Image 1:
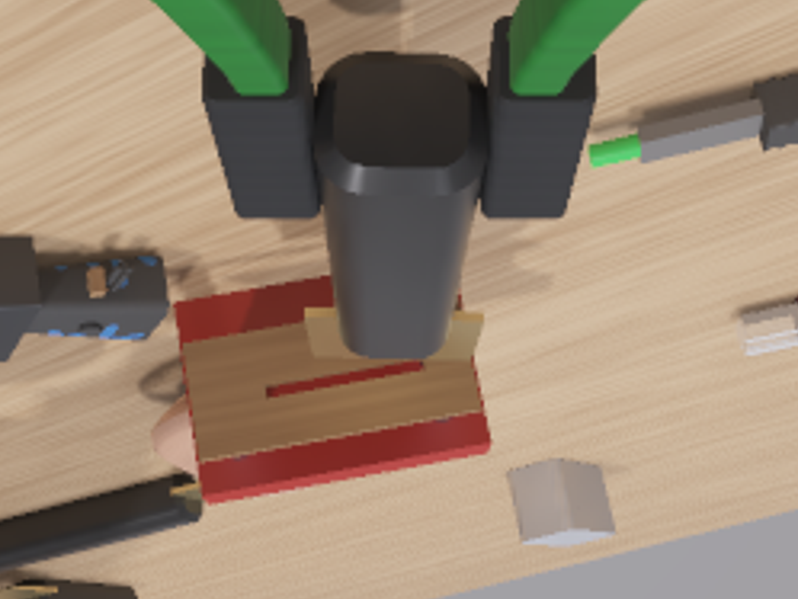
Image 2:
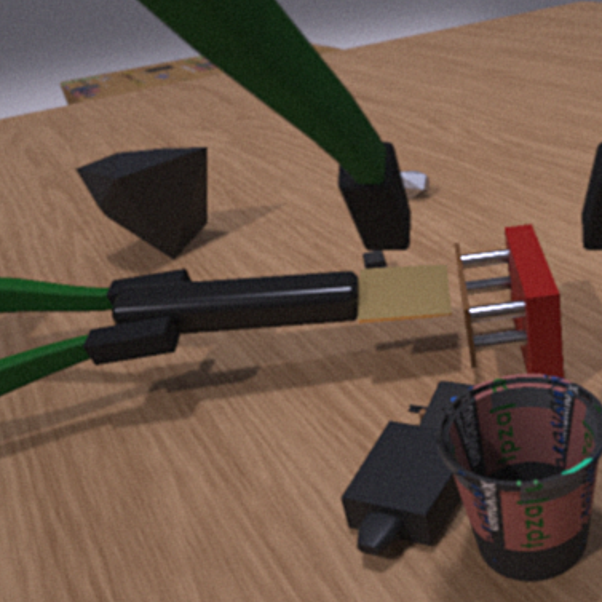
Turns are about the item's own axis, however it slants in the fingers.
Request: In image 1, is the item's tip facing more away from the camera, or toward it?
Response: Away

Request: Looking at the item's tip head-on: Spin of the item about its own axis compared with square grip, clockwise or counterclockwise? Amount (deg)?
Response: Counterclockwise, 1 degree

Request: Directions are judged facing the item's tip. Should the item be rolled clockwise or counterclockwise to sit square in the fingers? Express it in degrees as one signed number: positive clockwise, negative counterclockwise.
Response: 1
